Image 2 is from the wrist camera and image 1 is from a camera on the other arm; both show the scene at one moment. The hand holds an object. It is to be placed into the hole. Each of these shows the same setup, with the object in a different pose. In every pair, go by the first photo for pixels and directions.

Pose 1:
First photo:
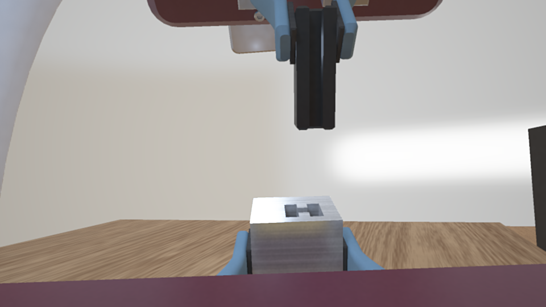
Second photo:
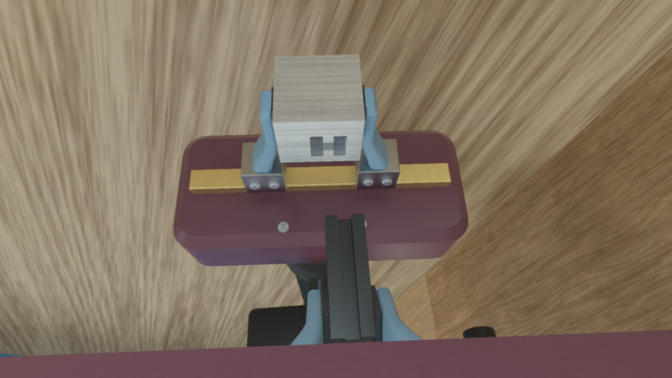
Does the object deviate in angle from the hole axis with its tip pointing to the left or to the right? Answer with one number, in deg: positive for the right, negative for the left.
-1
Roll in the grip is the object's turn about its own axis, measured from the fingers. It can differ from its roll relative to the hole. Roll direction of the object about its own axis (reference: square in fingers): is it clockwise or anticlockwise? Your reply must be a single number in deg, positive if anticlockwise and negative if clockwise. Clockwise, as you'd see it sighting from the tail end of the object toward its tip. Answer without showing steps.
0
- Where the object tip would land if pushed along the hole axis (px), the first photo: (314, 209)

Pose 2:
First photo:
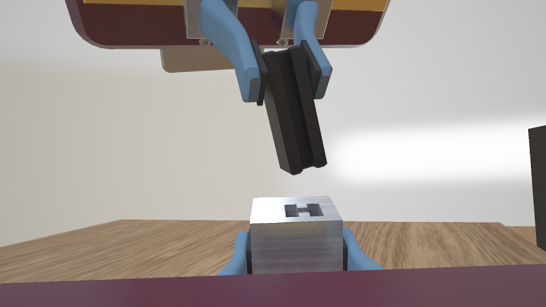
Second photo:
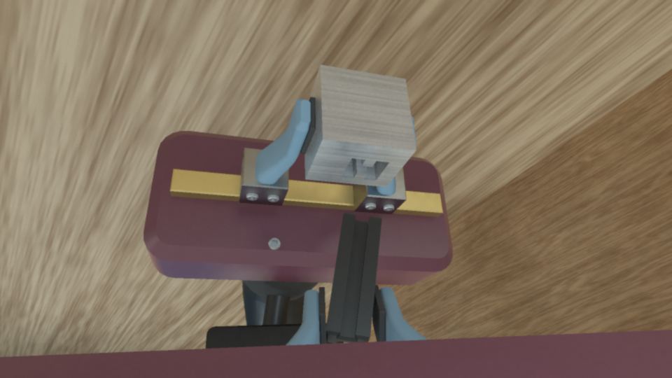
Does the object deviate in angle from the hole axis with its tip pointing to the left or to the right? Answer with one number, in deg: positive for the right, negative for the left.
11
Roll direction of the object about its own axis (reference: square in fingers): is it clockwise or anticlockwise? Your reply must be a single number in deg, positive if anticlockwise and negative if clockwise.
0
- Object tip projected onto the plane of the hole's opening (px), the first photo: (304, 216)
